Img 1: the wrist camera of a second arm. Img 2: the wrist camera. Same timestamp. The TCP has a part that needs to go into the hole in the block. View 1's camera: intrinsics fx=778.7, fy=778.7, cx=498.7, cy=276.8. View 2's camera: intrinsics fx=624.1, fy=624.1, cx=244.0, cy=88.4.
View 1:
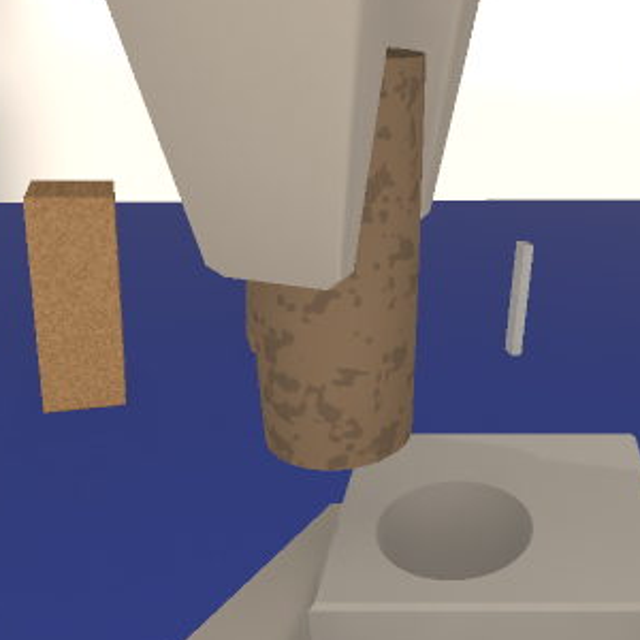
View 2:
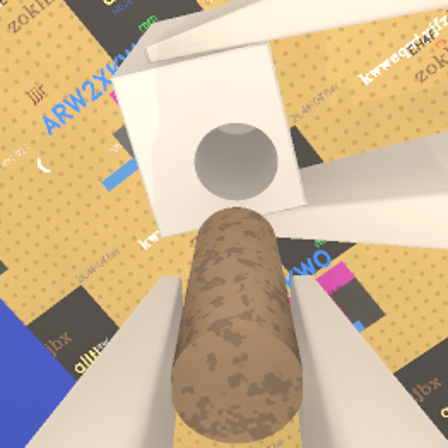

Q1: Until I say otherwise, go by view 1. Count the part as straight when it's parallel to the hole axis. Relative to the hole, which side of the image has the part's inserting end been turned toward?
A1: Left

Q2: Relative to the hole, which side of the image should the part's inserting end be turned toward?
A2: Right

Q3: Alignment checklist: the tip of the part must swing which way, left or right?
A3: right

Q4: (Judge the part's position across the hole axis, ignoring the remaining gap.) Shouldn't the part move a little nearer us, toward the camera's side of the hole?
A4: Yes

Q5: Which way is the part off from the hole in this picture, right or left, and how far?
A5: Left, 12.1 mm

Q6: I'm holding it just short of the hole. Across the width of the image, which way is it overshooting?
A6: To the left.

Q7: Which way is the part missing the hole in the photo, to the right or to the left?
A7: It's missing it to the left.
